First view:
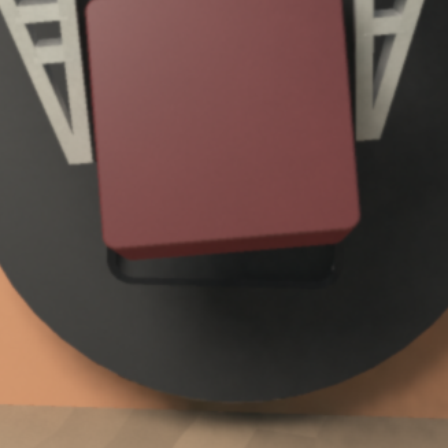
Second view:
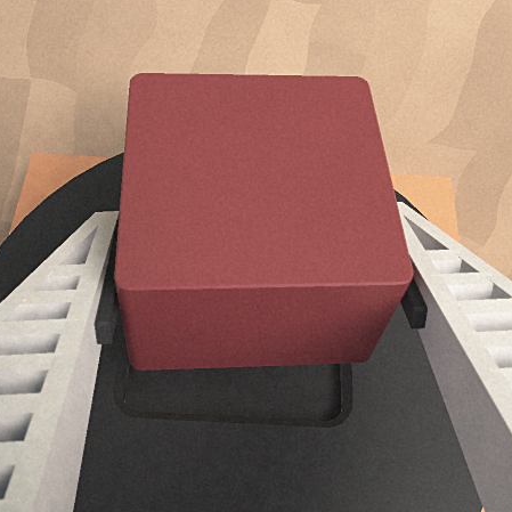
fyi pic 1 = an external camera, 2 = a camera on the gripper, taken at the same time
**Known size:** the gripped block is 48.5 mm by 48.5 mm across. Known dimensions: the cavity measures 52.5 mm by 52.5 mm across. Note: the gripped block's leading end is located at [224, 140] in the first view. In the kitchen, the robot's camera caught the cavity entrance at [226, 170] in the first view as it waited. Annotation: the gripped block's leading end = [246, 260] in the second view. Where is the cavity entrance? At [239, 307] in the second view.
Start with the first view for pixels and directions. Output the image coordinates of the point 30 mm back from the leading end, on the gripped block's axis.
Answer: [221, 114]
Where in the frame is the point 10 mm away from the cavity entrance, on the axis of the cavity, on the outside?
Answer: [227, 160]
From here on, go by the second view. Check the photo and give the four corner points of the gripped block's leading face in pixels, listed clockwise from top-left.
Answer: [139, 173], [339, 173], [373, 363], [128, 371]
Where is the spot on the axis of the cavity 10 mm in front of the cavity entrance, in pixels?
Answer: [240, 291]
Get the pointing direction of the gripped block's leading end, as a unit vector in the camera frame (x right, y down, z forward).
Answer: [-0.09, 0.62, 0.78]
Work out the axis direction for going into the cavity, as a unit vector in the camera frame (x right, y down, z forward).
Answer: [-0.05, 0.56, 0.83]
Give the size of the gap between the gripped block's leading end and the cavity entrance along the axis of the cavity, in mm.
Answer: 27 mm
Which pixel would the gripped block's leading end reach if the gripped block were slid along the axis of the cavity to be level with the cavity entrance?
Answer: [244, 308]
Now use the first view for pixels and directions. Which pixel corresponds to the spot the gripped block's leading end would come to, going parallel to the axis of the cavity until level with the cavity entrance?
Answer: [221, 168]
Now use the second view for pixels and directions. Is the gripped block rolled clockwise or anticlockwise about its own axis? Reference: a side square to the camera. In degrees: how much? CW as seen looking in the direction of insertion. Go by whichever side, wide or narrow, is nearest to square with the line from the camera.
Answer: anticlockwise, 9.6°
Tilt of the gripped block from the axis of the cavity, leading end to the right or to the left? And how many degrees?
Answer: left, 2.3°
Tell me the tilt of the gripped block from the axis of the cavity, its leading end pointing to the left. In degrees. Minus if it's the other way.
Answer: +2.3
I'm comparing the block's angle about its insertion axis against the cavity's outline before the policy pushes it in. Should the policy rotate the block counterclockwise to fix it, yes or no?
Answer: No.
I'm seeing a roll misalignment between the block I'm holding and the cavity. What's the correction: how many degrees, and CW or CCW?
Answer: 6.0° CW
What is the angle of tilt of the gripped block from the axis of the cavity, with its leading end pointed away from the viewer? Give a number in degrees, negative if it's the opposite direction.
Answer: -4.5
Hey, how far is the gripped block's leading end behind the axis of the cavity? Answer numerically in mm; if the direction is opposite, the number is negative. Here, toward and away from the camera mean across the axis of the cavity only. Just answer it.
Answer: 0
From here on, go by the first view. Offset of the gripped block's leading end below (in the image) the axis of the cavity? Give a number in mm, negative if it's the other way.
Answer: 0
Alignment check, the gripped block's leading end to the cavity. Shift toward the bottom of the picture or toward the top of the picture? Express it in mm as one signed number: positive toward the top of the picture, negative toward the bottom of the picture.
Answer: 0
